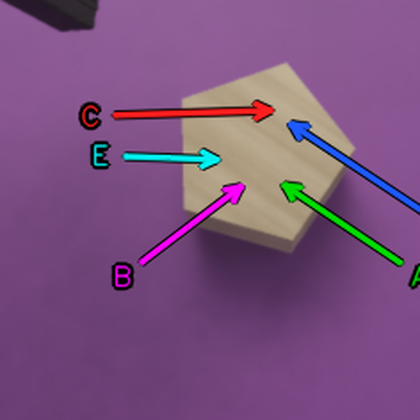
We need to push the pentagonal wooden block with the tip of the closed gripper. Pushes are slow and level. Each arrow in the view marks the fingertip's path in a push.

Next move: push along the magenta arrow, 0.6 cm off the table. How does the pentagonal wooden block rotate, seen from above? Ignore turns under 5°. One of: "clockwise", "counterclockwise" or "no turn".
no turn
